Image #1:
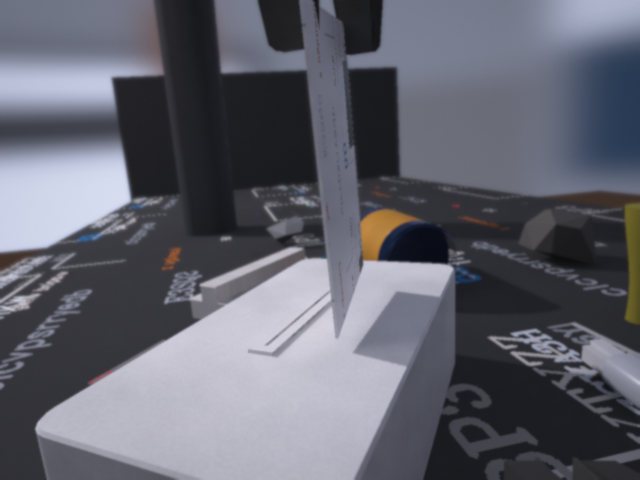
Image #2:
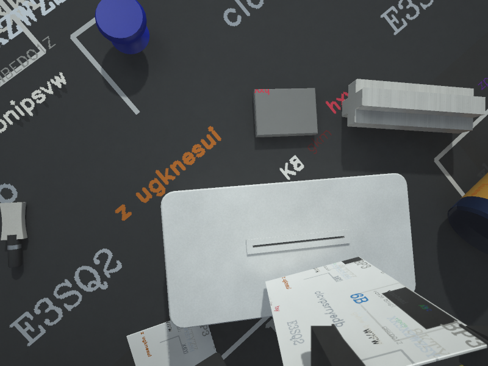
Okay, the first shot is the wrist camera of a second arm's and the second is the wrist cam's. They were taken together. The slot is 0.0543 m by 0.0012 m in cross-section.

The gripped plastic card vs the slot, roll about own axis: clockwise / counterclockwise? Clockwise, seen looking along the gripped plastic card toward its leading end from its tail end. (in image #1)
counterclockwise
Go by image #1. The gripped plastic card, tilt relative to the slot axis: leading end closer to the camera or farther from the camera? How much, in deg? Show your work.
If it were straight, the gripped plastic card would be seen about 70° from end-on
It's seen about 64° from end-on
Its tail end leans 70 - 64 = 6° closer to the camera, so its leading end points farther from the camera
Answer: 6 degrees farther
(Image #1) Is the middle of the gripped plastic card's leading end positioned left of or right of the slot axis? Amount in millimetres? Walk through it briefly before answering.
Leading end at [351, 295], slot at [306, 311]
Gap along the axis ≈ 5.2 mm
Pushed straight in, it lands at [352, 310]
Its miss has a component of 46.2 px right
Scale that way ≈ 2.94 px/mm
Offset = 46.2 / 2.94 = 15.7 mm
Answer: 15.7 mm right
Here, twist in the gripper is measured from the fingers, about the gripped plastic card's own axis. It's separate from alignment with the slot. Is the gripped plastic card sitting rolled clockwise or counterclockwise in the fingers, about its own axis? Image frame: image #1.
counterclockwise
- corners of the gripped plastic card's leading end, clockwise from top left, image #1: [360, 266], [363, 266], [339, 336], [336, 336]
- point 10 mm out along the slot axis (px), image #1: [304, 283]
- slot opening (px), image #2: [299, 241]
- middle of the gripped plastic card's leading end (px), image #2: [312, 269]
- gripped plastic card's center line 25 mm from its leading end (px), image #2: [325, 285]
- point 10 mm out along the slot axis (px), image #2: [305, 245]
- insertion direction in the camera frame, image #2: [-0.11, 0.02, 0.99]
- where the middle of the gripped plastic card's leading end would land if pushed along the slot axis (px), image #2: [309, 267]
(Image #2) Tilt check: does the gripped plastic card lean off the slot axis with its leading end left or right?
right
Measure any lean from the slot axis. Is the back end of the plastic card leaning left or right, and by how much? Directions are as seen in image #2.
Left, 6°
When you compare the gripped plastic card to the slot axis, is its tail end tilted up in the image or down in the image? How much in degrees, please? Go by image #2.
1 degree down
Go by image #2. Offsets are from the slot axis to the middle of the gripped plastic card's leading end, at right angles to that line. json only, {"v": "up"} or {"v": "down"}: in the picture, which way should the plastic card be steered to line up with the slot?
{"v": "up"}
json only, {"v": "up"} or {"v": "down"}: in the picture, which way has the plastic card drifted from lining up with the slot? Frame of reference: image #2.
{"v": "down"}
